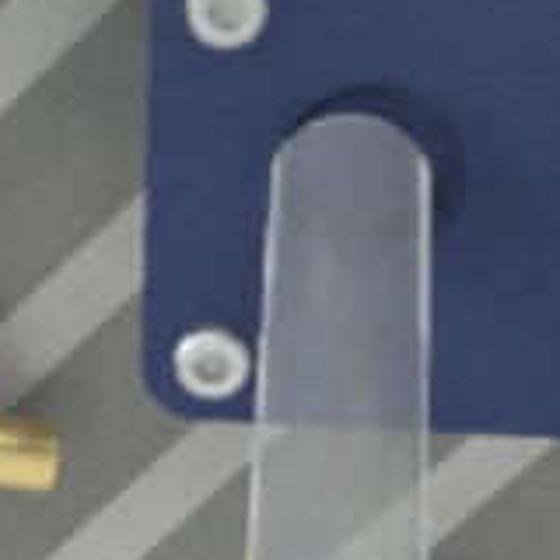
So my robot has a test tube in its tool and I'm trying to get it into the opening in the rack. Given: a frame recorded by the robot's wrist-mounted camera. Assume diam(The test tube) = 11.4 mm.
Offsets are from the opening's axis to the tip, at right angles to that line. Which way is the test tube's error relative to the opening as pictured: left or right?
Left

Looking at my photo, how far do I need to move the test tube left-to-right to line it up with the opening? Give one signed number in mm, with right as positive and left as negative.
+1 mm

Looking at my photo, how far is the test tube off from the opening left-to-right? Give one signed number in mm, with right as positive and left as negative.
-1 mm

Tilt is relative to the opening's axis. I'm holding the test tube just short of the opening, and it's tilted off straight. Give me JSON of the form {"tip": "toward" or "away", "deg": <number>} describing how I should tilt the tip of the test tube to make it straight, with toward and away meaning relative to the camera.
{"tip": "away", "deg": 21.7}

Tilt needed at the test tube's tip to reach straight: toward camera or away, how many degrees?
Away, 21.7°

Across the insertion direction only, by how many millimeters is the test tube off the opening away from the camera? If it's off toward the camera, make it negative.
-2 mm

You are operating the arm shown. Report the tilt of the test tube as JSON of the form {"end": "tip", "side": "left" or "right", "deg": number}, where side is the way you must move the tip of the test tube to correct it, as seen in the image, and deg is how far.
{"end": "tip", "side": "left", "deg": 3.2}

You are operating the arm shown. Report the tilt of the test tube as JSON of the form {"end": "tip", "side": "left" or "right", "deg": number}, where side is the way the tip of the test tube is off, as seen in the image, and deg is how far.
{"end": "tip", "side": "right", "deg": 3.2}
